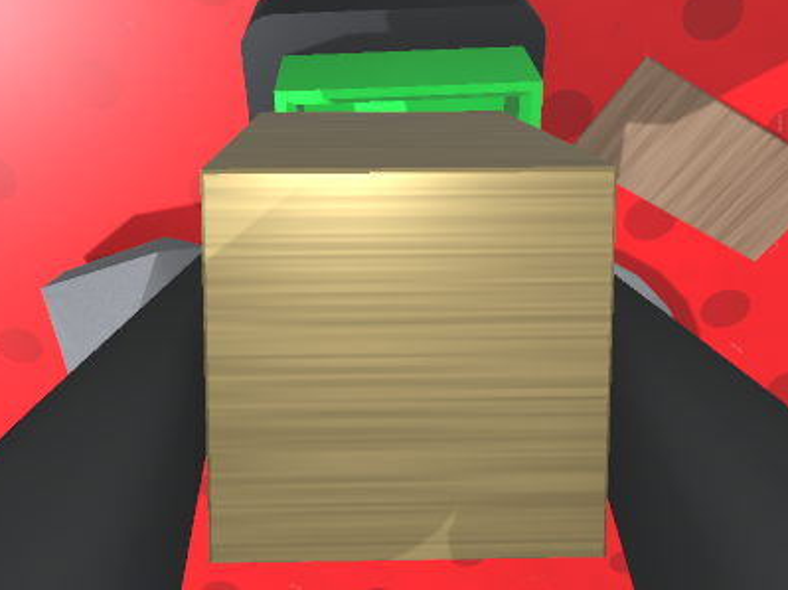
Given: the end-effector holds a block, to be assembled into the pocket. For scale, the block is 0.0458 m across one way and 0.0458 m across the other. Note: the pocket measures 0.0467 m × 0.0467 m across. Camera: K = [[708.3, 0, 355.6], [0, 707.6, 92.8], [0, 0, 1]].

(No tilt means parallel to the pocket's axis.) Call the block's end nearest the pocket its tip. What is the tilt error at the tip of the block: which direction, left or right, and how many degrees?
Left, 3°
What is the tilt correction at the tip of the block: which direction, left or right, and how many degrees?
Right, 3°
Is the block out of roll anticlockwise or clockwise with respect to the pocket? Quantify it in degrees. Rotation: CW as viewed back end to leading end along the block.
2° clockwise
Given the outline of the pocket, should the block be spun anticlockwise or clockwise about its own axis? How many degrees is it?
2° anticlockwise
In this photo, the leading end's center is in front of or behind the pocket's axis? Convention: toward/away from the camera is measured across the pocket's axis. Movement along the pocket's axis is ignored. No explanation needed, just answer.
In front
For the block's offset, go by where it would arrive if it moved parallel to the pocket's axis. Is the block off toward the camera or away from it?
toward
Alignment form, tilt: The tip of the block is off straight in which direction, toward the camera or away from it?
The tip is off straight by 20° away from the camera.
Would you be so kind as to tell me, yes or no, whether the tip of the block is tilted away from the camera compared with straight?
Yes
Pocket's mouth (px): (409, 199)
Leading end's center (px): (381, 228)
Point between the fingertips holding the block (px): (392, 272)
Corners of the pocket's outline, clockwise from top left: (295, 109), (521, 100), (510, 280), (311, 286)
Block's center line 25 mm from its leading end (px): (390, 272)
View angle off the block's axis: 16°
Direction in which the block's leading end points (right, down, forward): [-0.02, -0.08, 1.00]
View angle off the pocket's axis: 34°
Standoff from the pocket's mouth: 19 mm
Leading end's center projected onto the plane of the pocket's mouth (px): (378, 177)
